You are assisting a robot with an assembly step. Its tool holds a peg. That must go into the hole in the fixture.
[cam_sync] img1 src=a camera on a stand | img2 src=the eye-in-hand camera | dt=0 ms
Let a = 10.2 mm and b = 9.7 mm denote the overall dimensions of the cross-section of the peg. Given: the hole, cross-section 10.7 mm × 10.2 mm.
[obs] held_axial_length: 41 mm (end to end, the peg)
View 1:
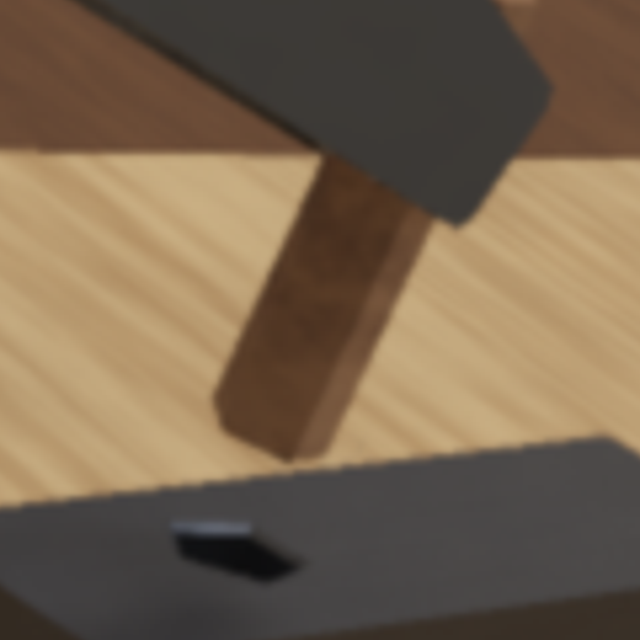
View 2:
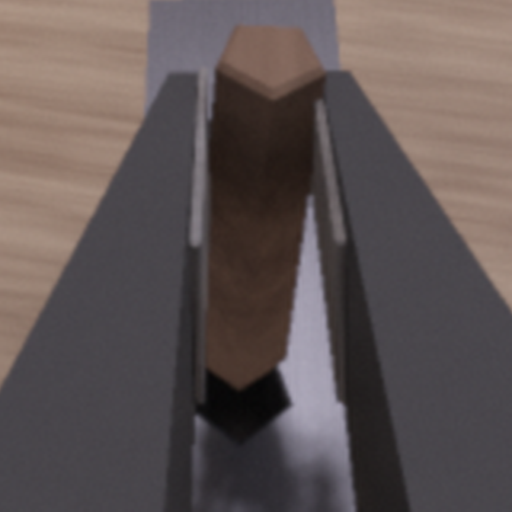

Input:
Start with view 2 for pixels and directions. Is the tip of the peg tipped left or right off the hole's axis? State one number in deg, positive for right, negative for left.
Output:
-5
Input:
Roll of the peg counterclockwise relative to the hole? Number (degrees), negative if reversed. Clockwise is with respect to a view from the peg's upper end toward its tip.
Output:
0
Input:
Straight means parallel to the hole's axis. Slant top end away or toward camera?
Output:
toward
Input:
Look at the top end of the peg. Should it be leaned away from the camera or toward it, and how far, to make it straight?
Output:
Toward the camera, 11 degrees
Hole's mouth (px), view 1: [235, 550]
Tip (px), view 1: [261, 438]
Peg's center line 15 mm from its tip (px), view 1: [339, 270]
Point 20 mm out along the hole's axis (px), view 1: [289, 317]
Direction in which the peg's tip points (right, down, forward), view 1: [-0.40, 0.90, 0.16]
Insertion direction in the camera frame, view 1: [-0.20, 0.95, 0.22]
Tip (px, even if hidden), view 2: [237, 347]
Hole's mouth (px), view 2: [238, 388]
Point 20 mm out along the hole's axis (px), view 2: [236, 299]
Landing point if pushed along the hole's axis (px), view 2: [238, 388]
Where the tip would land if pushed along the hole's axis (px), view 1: [235, 550]
